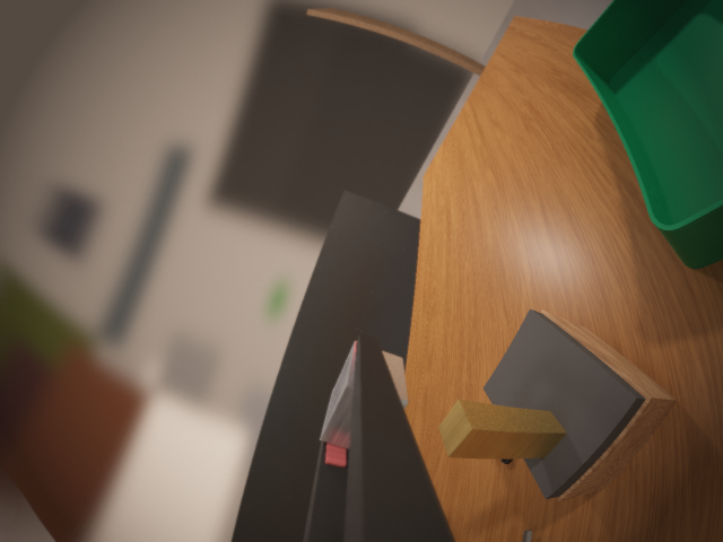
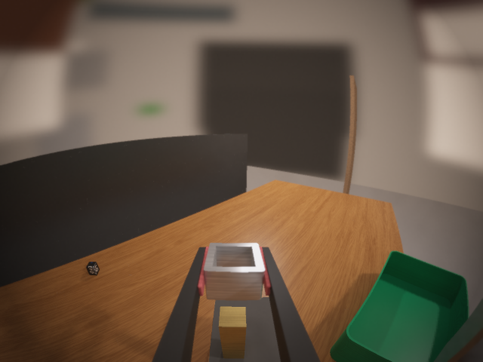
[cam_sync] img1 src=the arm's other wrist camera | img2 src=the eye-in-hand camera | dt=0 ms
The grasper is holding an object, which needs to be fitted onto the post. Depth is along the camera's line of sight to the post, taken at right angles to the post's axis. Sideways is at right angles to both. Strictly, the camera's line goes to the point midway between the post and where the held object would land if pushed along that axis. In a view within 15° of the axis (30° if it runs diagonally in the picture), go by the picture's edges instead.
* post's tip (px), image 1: (453, 428)
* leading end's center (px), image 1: (388, 406)
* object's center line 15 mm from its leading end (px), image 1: (348, 393)
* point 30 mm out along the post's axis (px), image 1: (379, 415)
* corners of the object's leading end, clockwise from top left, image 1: (402, 356), (409, 403), (372, 457), (374, 407)
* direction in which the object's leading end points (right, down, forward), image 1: [0.93, 0.37, 0.03]
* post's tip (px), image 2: (232, 316)
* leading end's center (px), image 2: (233, 283)
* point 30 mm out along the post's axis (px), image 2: (231, 285)
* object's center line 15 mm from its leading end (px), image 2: (234, 262)
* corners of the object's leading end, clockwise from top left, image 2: (211, 269), (256, 269), (261, 300), (206, 299)
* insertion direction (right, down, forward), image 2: [-0.01, 0.96, 0.27]
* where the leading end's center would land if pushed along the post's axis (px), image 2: (234, 310)
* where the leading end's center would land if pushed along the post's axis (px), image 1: (451, 417)
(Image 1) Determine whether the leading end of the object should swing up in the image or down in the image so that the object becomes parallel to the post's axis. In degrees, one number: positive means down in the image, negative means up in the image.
-5
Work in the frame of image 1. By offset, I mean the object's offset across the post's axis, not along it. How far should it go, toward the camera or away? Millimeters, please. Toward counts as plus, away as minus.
+3 mm
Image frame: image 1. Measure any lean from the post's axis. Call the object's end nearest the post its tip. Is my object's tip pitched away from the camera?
No.
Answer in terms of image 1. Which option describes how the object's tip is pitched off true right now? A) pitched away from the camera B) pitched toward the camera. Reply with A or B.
B
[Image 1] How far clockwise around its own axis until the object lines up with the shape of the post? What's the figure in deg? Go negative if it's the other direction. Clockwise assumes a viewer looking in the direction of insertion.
1
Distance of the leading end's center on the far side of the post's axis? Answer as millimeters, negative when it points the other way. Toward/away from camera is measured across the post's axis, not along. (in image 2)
5
